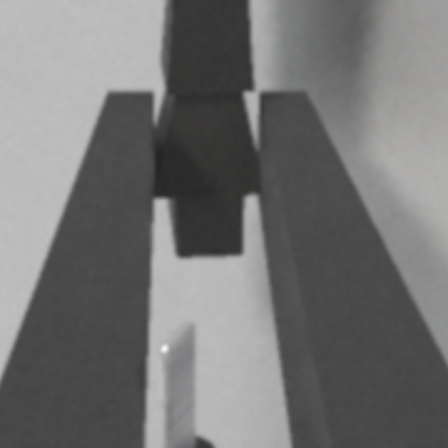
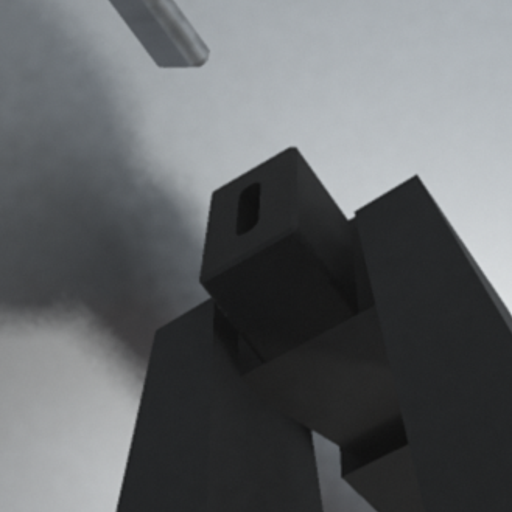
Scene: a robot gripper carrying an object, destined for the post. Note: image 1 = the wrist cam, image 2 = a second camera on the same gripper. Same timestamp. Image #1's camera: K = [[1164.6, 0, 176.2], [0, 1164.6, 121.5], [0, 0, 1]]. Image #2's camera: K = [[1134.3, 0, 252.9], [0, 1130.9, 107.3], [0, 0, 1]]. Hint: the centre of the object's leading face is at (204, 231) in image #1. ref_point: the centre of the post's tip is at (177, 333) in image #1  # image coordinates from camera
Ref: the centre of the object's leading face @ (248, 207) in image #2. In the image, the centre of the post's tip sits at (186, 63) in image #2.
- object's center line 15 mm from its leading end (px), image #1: (205, 122)
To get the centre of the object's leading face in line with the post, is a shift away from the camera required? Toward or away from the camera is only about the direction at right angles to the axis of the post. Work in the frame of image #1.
no
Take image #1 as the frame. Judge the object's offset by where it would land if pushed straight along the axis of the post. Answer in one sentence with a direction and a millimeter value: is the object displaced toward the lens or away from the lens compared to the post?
It is displaced 3.7 mm away from the lens.
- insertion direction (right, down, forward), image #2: [-0.56, -0.78, -0.28]
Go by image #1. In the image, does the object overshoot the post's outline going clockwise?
No.
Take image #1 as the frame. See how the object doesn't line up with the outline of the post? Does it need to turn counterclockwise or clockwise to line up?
clockwise
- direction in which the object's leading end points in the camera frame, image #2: [-0.55, -0.77, -0.31]
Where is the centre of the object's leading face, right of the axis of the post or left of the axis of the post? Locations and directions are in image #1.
right
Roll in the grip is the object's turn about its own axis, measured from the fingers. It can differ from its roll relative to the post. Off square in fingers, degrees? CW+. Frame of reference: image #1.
-4°
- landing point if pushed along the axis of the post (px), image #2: (149, 74)
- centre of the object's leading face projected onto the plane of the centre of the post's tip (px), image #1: (204, 316)
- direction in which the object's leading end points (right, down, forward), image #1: [0.00, 0.92, 0.38]
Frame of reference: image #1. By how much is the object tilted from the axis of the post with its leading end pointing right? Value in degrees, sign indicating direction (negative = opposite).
0
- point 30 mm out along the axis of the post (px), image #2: (416, 376)
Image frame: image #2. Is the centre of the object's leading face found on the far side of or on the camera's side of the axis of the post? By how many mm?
far side, 4.4 mm
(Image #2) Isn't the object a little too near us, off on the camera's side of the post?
No
